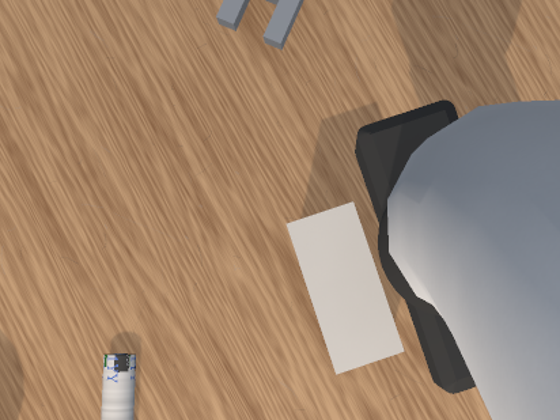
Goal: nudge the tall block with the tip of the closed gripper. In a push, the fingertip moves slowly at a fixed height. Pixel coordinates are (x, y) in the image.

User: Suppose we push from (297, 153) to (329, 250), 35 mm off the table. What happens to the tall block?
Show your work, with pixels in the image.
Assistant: In the image, it goes mostly down.
The center of mass is at (343, 290).
The push's line passes through the center of mass.
Pushing down, through the center of mass, slides it with almost no turn.
Answer: It slides along with almost no turn.
